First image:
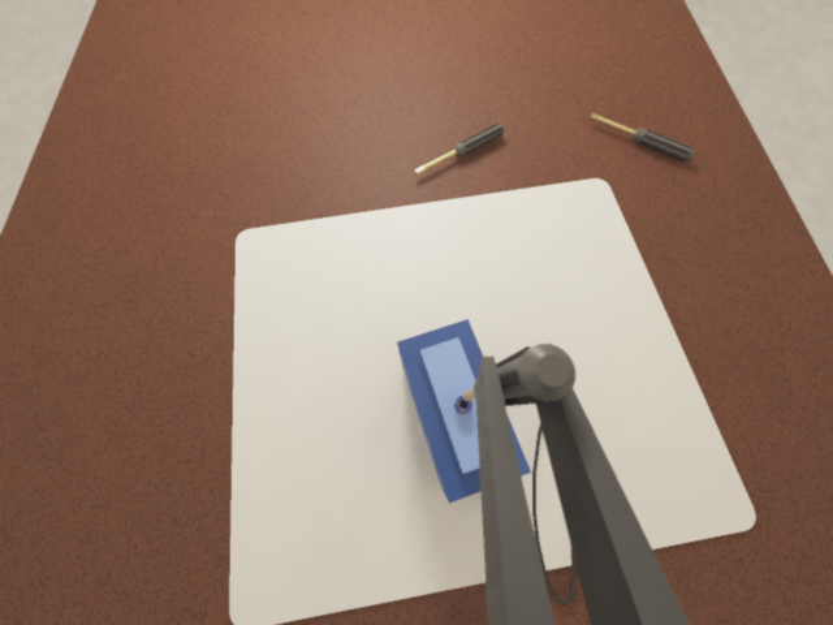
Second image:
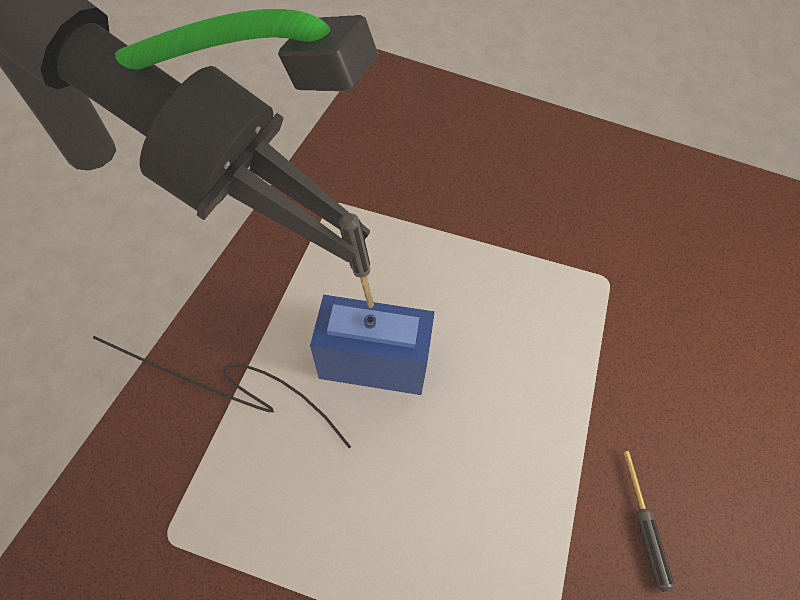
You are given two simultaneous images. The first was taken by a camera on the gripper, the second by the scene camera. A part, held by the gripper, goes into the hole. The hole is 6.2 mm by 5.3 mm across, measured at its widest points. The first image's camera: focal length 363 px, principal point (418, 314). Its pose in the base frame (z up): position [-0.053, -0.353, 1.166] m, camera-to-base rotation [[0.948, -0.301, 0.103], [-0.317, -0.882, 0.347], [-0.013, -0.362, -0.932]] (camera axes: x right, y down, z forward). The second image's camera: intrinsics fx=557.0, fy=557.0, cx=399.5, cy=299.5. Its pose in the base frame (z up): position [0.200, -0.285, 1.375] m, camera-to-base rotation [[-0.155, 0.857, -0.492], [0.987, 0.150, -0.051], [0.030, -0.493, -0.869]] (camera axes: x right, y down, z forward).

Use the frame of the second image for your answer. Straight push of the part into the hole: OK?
No. Tilt the part's upper end 6° right, pivoting on its lower end. Twist it 18° counterclockwise, as seen from its upper end. Shift the part 1.1 mm left. Then slide it straight in.
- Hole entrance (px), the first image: (463, 404)
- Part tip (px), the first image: (467, 396)
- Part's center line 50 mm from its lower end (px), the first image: (487, 390)
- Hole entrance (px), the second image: (370, 319)
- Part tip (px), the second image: (370, 305)
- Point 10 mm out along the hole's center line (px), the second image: (369, 314)
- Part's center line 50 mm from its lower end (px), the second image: (362, 273)
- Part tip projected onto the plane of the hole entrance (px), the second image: (371, 319)
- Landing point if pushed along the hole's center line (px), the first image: (462, 402)
